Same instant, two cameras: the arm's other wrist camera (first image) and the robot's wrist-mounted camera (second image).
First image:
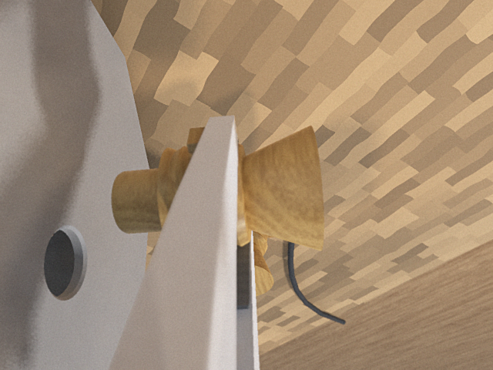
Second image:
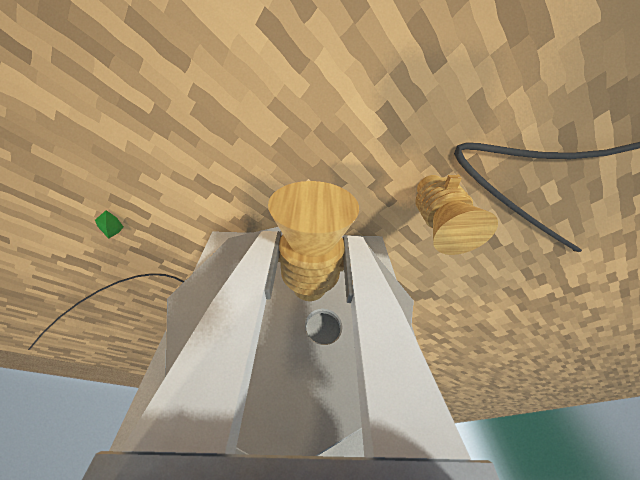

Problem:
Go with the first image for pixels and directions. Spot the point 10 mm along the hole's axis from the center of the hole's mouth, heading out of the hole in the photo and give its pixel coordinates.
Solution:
(99, 260)
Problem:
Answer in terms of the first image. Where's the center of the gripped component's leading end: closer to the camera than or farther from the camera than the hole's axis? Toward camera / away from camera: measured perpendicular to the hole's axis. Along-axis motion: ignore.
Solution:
Farther
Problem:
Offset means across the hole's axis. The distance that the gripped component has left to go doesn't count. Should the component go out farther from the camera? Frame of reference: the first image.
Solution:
No
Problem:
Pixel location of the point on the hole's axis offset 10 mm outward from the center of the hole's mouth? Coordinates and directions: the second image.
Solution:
(324, 317)
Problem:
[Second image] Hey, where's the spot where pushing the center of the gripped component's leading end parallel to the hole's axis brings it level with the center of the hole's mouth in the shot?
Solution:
(308, 303)
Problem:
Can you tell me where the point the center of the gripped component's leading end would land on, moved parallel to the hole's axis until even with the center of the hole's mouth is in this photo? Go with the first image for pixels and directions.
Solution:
(71, 206)
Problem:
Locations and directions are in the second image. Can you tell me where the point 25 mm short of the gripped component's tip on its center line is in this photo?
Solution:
(311, 258)
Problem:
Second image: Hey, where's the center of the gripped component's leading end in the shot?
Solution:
(309, 287)
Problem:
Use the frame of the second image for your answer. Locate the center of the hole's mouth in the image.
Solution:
(323, 325)
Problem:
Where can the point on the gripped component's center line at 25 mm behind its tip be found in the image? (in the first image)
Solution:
(204, 196)
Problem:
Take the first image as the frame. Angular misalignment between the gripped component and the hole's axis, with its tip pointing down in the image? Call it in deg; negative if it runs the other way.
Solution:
1
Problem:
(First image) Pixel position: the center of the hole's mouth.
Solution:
(67, 262)
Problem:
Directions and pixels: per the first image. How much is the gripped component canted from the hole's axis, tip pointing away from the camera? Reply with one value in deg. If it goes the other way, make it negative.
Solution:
0
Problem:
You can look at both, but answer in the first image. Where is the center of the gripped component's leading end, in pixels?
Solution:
(124, 202)
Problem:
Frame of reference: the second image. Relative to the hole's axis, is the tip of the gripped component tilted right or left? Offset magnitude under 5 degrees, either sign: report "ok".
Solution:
ok
